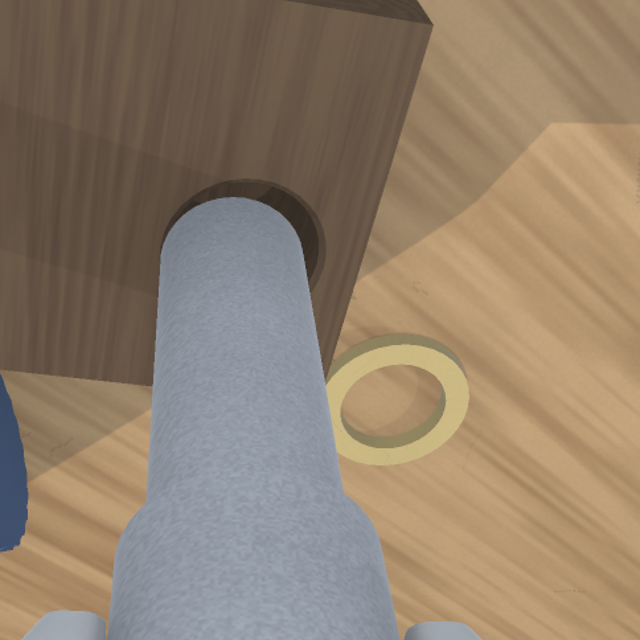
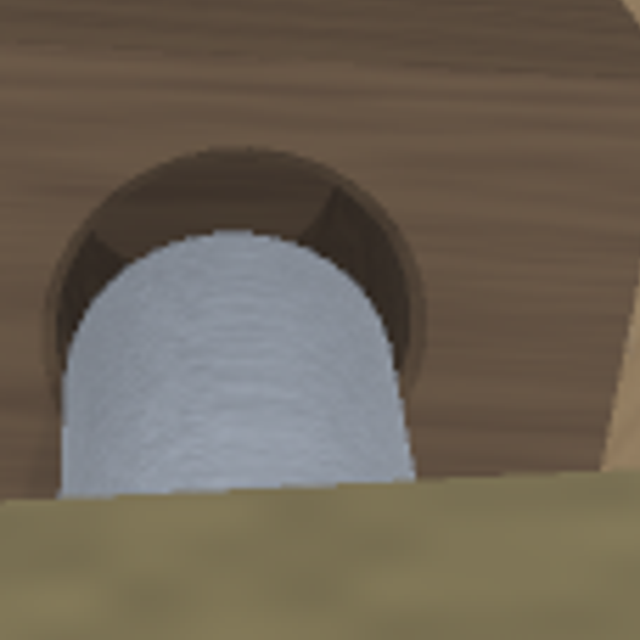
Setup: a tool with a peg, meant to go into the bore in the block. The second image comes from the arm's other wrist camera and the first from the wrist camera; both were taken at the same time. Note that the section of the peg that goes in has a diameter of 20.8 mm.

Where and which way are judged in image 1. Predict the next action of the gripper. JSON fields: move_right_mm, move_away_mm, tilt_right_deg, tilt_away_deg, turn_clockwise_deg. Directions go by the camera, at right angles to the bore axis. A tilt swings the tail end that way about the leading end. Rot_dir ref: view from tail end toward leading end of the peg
{"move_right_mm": 1.8, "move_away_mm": 1.0, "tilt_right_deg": 2, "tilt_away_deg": 2, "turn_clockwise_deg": 0}
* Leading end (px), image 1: (231, 264)
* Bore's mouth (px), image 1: (242, 256)
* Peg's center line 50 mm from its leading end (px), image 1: (243, 483)
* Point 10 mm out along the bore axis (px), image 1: (248, 292)
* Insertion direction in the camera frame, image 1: [-0.04, -0.64, 0.76]
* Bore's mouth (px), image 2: (234, 338)
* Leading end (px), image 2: (229, 388)
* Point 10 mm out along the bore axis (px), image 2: (245, 404)
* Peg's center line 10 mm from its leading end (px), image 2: (234, 465)
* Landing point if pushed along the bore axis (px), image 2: (225, 366)
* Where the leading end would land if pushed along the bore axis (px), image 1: (230, 253)
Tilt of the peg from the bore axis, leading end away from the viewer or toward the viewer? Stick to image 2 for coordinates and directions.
Toward
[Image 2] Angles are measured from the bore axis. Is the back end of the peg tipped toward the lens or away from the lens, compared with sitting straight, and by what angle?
Away from the lens, 2°
